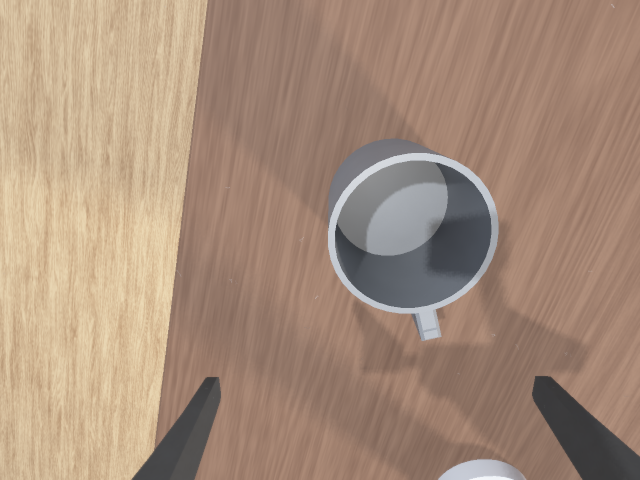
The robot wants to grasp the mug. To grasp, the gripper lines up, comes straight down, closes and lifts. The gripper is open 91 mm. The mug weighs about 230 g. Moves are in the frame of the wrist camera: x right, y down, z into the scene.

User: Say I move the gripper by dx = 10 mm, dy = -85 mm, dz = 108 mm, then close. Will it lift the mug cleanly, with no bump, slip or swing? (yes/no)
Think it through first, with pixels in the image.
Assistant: Open fingertips: (286, 165) and (448, 162)
Their height above the table: 48 mm
Way in: a finger hits the mug at (467, 169).
Answer: no

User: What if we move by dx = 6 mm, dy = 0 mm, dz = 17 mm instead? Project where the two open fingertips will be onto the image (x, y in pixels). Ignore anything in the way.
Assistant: (251, 367) and (525, 366)

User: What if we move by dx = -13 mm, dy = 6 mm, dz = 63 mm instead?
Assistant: (226, 348) and (427, 347)
